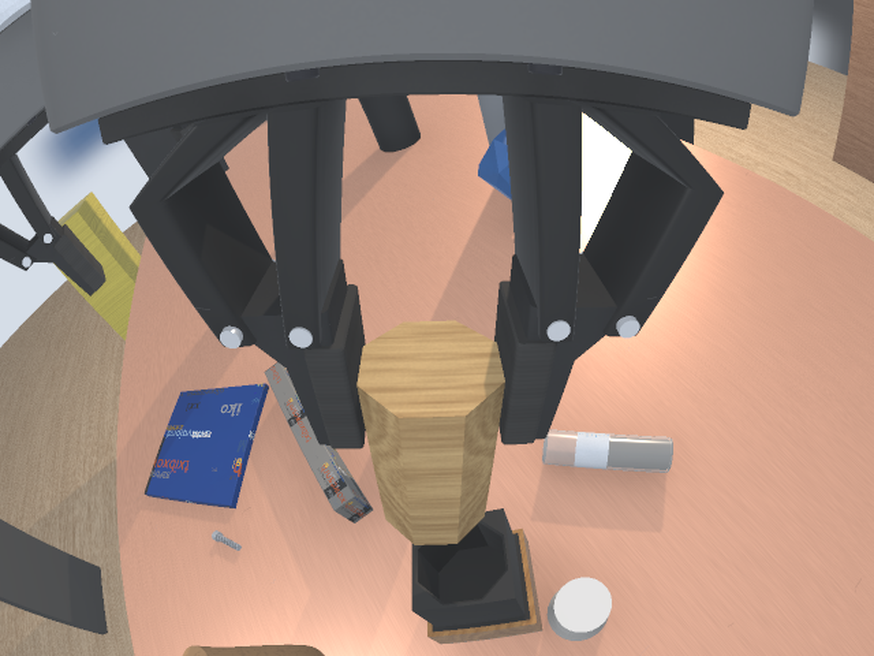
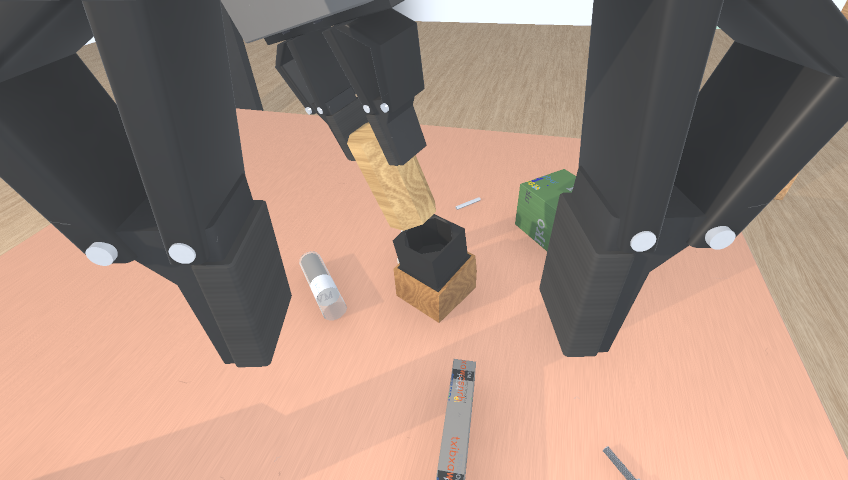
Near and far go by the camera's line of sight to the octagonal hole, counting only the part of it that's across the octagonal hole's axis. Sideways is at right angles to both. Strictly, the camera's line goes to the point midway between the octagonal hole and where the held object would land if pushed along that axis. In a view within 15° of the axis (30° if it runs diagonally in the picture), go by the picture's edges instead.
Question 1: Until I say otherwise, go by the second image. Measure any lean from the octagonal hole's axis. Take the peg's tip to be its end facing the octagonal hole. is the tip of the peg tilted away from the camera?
no
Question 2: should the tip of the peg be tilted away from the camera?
yes
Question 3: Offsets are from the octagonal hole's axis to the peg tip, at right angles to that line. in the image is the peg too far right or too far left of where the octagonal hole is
too far left
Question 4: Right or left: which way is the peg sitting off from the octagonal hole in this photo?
left
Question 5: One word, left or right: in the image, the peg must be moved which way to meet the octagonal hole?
right
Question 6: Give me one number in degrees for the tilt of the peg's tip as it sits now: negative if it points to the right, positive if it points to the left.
-10.4°
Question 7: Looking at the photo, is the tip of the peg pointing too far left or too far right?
It's pointing too far right.
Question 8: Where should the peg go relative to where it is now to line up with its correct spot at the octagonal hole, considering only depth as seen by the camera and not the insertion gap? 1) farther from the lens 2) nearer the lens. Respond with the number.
1
